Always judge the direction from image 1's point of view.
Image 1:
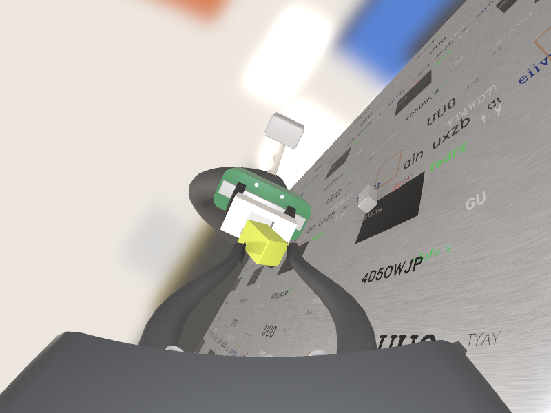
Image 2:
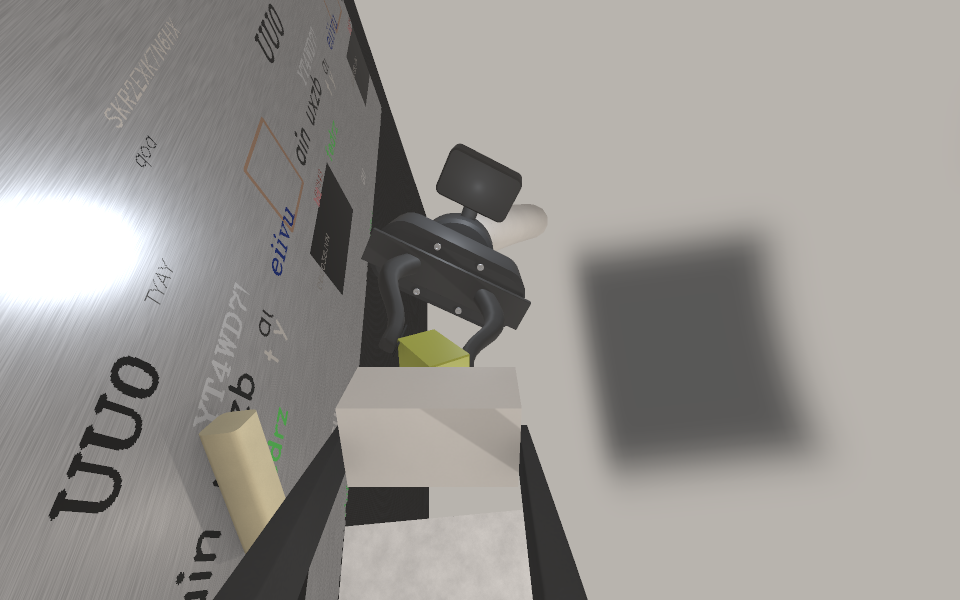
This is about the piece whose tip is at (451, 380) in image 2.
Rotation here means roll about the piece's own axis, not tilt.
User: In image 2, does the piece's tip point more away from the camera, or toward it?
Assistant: Toward

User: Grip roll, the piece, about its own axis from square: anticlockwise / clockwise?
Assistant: Clockwise
